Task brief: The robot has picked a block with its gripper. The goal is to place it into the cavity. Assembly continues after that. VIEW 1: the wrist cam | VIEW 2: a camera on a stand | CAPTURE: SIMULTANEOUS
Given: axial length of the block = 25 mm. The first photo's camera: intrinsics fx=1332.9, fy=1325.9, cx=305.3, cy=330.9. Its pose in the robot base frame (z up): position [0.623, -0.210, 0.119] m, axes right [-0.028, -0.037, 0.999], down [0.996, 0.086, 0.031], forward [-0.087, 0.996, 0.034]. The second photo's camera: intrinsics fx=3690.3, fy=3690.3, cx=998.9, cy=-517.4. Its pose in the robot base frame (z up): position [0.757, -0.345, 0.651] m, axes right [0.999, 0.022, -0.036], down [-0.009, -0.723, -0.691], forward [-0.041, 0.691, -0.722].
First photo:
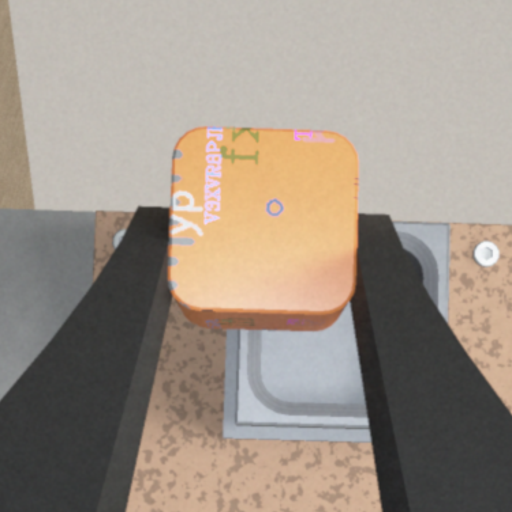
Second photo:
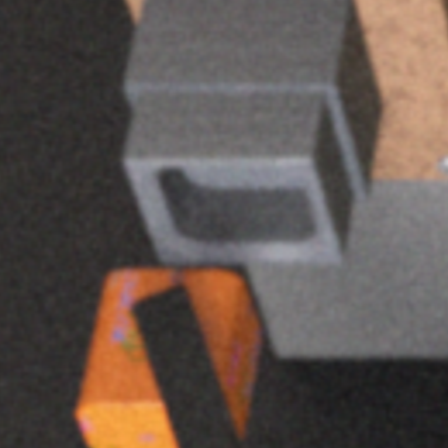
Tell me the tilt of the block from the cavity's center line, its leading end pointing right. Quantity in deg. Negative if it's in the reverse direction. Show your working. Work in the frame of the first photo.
Leading end at [262, 249]
20 mm back along its center line: [263, 226]
If it were straight, that would be at [263, 226]
The difference has a component of 0.0 px left
At about 7.96 px/mm, that's 0.0 / 7.96 = 0.0 mm
Its rear end leans asin(0.0 / 20) = 0° that way
Final answer: 0
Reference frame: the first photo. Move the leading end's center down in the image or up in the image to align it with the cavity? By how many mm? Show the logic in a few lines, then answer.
Leading end at [262, 249], cavity at [343, 322]
Gap along the axis ≈ 10.0 mm
Pushed straight in, it lands at [262, 259]
Its miss has a component of 62.5 px up in the image
Scale that way ≈ 6.68 px/mm
Offset = 62.5 / 6.68 = 9.4 mm
Final answer: down, 9.4 mm
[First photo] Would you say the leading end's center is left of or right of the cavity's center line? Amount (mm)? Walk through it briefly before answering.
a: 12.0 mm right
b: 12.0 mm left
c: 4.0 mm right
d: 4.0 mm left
Leading end at [262, 249], cavity at [343, 322]
Gap along the axis ≈ 10.0 mm
Pushed straight in, it lands at [262, 259]
Its miss has a component of 80.8 px left
Scale that way ≈ 6.76 px/mm
Offset = 80.8 / 6.76 = 12.0 mm
Final answer: b
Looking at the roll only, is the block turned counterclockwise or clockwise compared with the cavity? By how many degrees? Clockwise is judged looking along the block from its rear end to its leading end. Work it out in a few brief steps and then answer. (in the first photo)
Across its leading end, its midline runs from [181, 247] to [344, 252]
Matched to the cavity, that would run from [181, 247] to [344, 252]
So it's rolled about 0°
Final answer: 0°
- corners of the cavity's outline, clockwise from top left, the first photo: [264, 239], [425, 245], [422, 405], [259, 400]
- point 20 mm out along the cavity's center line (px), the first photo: [353, 308]
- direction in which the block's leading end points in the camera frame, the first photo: [-0.04, 0.09, 1.00]
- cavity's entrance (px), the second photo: [234, 213]
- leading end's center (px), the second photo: [184, 305]
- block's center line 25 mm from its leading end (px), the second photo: [157, 441]
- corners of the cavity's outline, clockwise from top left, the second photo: [148, 173], [294, 173], [319, 253], [177, 253]
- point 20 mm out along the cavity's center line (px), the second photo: [214, 320]
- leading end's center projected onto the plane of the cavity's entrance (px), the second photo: [195, 253]
